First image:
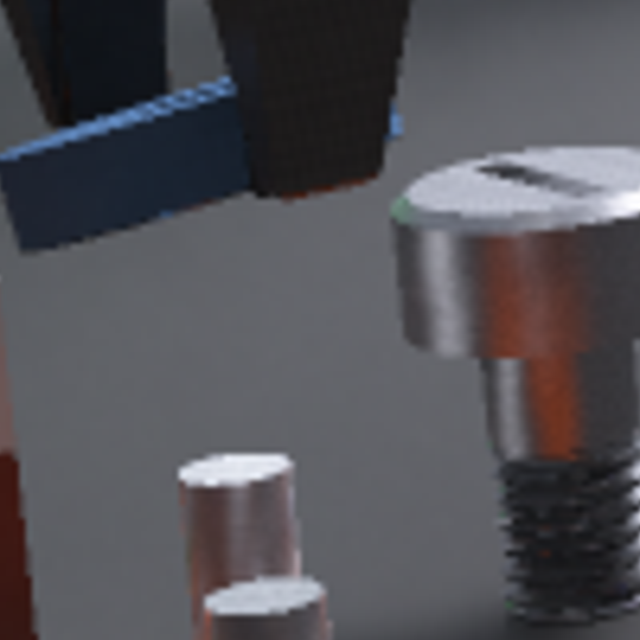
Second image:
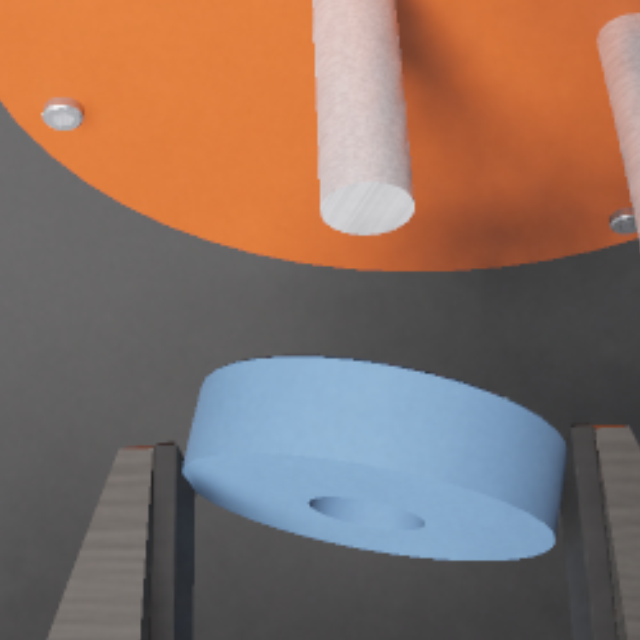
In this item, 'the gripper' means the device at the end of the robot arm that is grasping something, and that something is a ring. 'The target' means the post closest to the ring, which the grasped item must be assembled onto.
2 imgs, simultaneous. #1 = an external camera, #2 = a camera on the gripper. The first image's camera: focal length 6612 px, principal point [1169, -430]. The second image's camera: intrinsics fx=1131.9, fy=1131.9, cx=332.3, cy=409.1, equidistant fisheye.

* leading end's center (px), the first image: [212, 193]
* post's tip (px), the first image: [233, 468]
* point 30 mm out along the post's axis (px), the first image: [197, 124]
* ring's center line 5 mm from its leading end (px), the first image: [195, 136]
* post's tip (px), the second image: [367, 209]
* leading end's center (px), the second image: [383, 425]
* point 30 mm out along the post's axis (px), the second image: [384, 491]
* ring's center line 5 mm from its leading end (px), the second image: [373, 478]
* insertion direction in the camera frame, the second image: [-0.04, -0.91, 0.41]
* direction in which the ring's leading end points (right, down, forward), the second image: [0.19, -0.94, 0.30]
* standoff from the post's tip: 23.9 mm
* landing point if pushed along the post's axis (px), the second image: [369, 205]
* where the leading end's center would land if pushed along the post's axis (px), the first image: [241, 467]
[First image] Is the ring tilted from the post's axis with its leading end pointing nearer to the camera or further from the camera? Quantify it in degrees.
nearer, 9.7 deg
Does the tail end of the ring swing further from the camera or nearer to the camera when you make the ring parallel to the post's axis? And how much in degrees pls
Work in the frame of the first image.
nearer, 9.7 deg
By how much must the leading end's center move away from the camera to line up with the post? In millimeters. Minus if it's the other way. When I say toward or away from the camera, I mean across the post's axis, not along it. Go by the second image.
+0.6
